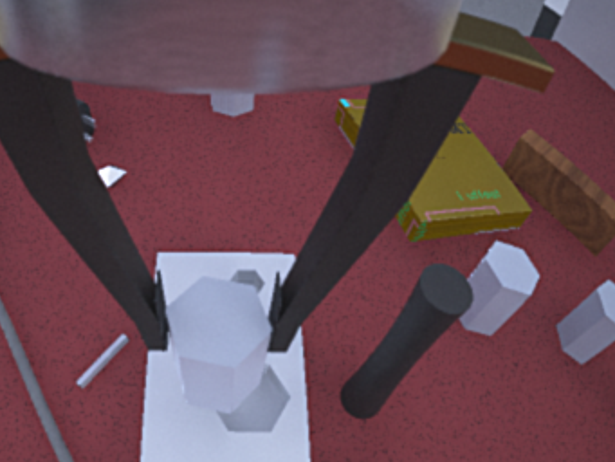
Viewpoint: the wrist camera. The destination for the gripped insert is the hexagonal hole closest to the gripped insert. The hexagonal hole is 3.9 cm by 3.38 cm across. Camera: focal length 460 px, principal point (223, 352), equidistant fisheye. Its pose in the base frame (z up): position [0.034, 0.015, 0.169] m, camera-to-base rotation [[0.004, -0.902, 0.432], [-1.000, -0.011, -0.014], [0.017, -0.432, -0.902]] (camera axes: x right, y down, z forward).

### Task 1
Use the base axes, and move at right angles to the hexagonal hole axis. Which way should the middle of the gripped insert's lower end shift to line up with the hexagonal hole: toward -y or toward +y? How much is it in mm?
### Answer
-y, 15 mm
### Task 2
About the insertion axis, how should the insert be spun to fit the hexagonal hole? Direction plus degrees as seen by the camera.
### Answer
CCW 12°
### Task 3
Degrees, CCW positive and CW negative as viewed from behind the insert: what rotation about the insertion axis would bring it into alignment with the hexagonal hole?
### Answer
12°
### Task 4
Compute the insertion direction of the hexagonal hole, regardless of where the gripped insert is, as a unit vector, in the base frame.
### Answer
[0.00, 0.00, -1.00]
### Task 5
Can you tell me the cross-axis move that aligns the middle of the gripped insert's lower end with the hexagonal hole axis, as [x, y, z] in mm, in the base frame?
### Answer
[-3.3, -15.0, 0.0]
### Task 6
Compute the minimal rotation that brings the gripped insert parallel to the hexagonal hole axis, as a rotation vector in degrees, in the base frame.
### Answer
[0, 0, 0]
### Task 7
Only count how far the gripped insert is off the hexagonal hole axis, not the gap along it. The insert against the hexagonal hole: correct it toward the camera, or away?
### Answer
toward the camera
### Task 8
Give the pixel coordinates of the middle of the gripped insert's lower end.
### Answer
(217, 374)
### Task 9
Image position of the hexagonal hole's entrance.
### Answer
(249, 396)
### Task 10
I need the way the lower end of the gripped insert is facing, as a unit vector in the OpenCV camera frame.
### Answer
[-0.02, 0.43, 0.90]
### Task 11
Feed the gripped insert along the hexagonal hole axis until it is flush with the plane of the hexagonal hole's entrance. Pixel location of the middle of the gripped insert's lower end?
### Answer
(217, 389)
